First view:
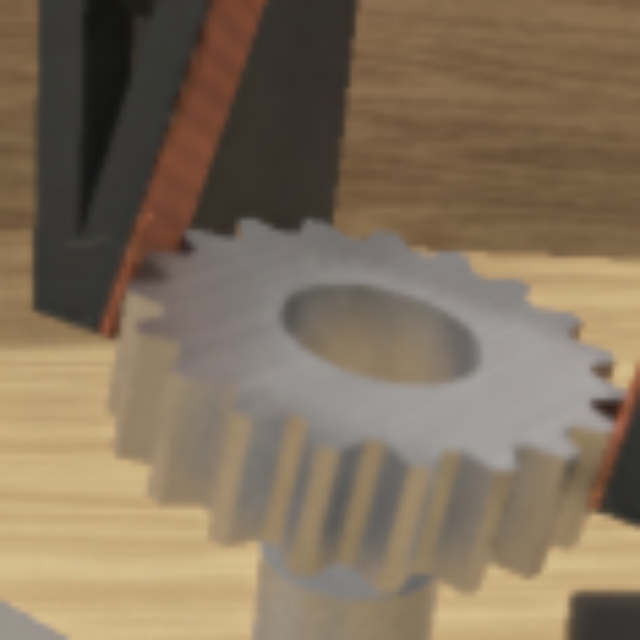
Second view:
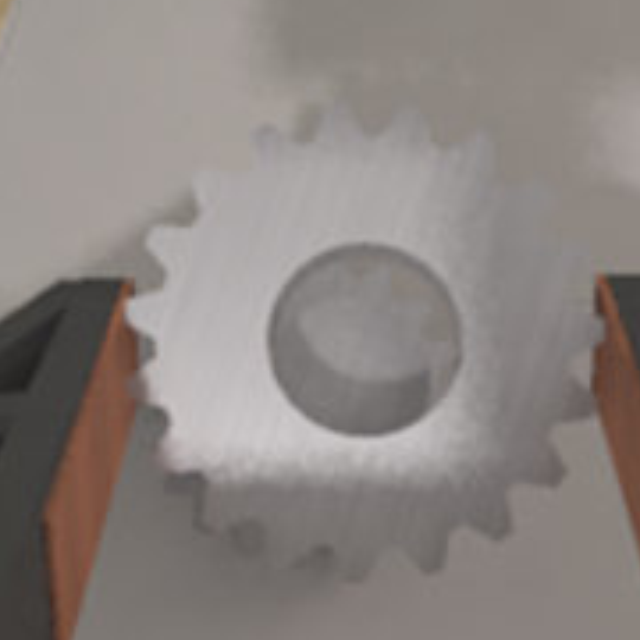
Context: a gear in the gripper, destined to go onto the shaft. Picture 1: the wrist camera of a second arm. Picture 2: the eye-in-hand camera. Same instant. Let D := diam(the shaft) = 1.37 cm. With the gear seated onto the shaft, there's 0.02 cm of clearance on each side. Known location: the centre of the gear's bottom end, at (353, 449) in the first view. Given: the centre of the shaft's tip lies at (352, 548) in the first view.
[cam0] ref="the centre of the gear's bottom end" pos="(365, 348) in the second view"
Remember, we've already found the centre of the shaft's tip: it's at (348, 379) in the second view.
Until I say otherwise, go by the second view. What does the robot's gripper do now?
Tilt the gear's rear end 7 degrees right, pivoting on its leading end. Shift the gear 1.8 mm down in the image. Then slide it straight on.
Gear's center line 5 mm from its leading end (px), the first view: (368, 388)
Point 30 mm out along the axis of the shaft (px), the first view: (397, 164)
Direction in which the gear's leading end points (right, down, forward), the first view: [-0.25, 0.83, 0.50]
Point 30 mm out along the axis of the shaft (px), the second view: (396, 351)
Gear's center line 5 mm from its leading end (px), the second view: (365, 344)
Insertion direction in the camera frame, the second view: [-0.13, 0.11, 0.98]
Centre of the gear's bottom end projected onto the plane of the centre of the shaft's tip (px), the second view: (352, 357)
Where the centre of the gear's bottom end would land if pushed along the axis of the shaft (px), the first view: (340, 559)
